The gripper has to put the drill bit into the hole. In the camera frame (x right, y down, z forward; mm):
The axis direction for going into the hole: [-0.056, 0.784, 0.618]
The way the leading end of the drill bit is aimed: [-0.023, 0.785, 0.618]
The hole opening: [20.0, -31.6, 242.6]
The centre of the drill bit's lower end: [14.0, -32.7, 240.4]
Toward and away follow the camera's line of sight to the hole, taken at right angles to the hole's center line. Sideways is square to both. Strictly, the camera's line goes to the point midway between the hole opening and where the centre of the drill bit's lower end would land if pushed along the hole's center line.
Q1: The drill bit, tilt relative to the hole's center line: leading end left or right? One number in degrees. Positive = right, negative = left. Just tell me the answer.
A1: 2
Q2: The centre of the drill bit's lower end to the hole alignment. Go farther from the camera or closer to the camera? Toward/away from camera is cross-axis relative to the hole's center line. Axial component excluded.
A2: Farther
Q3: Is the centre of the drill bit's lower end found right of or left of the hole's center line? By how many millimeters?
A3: 6.0 mm left
